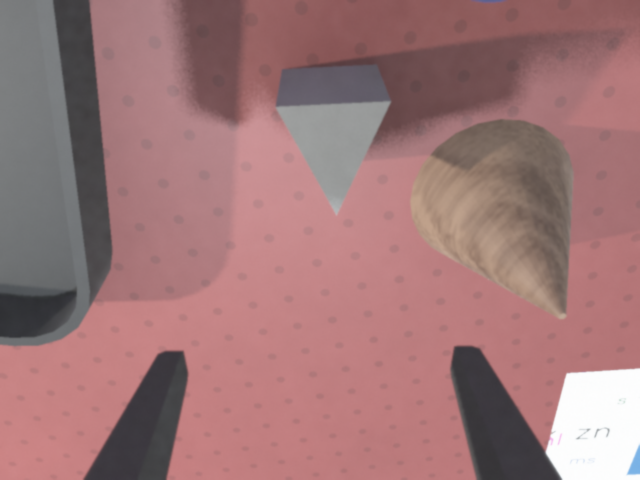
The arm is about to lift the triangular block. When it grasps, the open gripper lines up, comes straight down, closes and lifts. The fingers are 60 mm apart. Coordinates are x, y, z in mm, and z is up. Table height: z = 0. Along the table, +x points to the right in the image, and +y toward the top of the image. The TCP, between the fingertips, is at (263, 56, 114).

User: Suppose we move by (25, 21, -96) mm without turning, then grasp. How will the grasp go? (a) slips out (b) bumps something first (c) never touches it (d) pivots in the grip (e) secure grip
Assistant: b
